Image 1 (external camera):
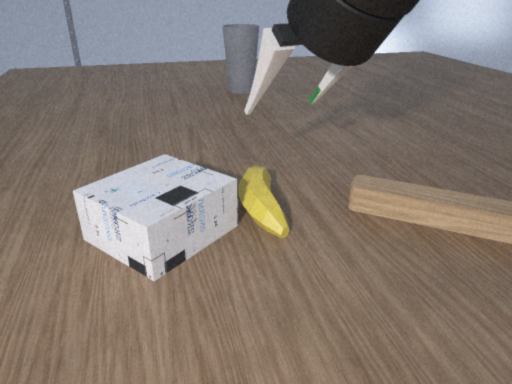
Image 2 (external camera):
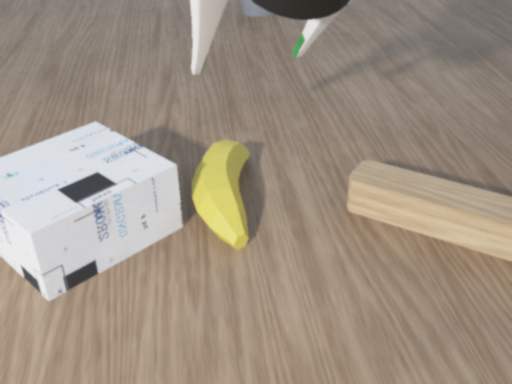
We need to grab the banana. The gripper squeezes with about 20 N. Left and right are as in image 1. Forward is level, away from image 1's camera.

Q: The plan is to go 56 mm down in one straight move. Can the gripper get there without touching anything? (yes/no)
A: yes
